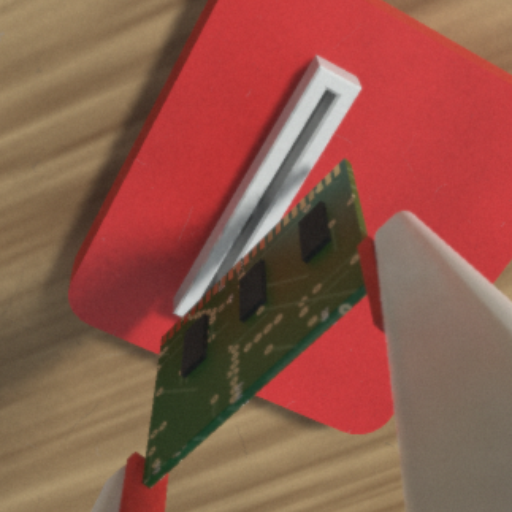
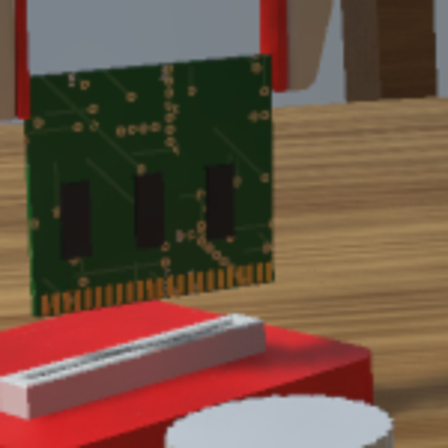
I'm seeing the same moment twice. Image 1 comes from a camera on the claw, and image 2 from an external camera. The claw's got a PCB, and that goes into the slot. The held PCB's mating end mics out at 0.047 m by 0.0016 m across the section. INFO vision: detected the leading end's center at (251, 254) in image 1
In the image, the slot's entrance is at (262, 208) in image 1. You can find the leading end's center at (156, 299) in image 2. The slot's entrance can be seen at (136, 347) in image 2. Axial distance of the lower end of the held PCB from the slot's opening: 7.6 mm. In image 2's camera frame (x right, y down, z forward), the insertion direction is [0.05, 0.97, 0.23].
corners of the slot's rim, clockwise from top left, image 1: (326, 90), (337, 96), (205, 312), (195, 308)
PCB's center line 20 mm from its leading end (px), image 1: (252, 311)
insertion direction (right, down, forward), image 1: [-0.05, -0.54, 0.84]
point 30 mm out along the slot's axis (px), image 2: (123, 181)
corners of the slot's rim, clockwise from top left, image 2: (22, 376), (233, 318), (241, 320), (30, 378)
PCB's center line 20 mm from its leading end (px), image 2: (153, 190)
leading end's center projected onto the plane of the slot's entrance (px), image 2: (159, 340)
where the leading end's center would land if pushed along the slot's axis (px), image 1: (249, 234)
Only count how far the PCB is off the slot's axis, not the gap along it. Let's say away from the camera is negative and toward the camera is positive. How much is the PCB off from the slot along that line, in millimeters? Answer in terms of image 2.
-4 mm
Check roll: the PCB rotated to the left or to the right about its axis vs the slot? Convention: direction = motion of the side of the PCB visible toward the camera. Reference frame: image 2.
left
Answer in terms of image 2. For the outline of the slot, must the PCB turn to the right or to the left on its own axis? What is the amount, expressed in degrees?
14 degrees right
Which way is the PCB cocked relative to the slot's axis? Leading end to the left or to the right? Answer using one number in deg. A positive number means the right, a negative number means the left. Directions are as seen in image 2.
-3
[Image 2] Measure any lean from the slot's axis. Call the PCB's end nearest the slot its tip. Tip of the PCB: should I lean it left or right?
Right.
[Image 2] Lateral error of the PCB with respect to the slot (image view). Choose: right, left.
Right
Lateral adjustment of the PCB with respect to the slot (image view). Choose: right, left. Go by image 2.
Left
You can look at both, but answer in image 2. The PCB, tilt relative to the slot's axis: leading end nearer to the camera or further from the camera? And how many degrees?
2 degrees further
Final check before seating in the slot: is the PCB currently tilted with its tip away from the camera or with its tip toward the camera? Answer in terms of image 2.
It is tilted with its tip 2° away from the camera.
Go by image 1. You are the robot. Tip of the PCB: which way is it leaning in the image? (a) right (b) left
a
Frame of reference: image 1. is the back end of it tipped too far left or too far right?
left
